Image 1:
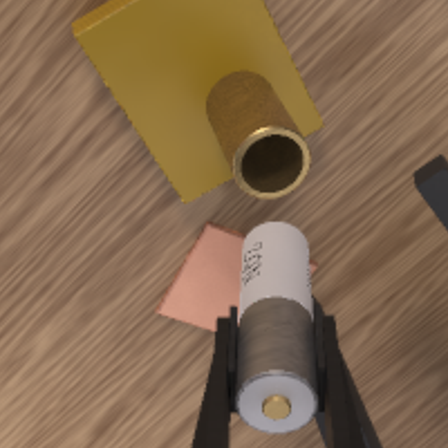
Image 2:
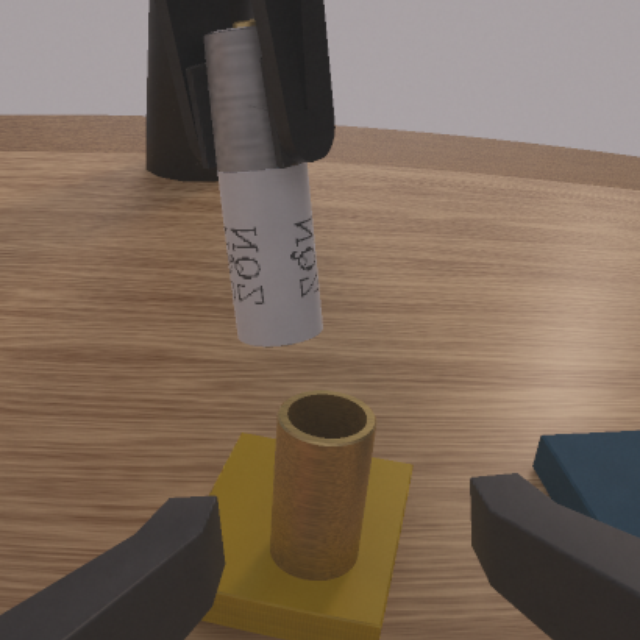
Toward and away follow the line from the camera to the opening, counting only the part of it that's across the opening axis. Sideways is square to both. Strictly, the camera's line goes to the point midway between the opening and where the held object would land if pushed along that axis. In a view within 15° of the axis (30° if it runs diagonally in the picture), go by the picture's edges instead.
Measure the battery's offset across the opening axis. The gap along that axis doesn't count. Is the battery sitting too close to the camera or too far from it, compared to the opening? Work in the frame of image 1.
Too far

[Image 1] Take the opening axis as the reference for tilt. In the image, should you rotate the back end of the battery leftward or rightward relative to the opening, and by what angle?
Rightward, 12.2°

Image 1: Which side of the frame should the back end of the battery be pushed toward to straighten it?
Right

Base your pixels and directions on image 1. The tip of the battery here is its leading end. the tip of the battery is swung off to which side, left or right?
right

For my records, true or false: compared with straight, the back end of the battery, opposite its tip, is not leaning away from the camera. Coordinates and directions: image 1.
True

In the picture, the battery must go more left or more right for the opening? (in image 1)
More right

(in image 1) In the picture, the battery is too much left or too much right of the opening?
Too much left
